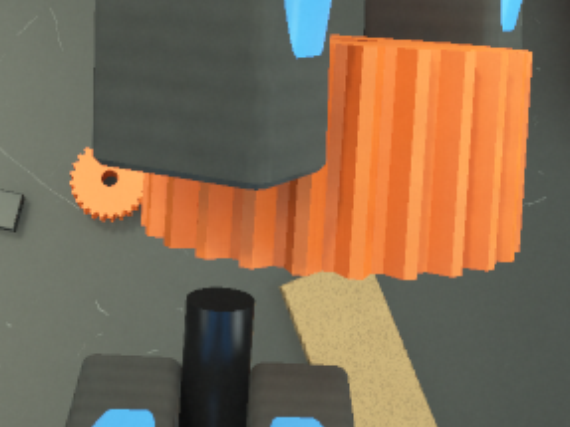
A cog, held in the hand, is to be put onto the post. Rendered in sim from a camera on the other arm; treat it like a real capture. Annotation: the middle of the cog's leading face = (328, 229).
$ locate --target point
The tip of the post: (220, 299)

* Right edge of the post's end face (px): (254, 301)
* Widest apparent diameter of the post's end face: 68 px
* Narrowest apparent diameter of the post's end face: 24 px
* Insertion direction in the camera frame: [-0.07, 0.99, 0.09]
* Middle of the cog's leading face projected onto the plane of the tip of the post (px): (321, 327)
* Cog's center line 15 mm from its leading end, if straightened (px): (343, 40)
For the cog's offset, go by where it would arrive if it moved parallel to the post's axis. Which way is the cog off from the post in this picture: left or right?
right
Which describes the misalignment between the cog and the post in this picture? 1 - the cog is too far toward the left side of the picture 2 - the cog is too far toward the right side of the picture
2
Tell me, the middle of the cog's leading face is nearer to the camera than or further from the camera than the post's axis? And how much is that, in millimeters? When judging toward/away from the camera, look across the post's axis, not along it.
Nearer, 5 mm
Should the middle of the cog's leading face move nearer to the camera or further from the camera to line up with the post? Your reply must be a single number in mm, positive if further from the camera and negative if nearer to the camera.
5
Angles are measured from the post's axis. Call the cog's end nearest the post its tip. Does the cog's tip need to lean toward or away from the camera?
It needs to lean away from the camera.
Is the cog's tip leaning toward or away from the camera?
It's leaning toward the camera.
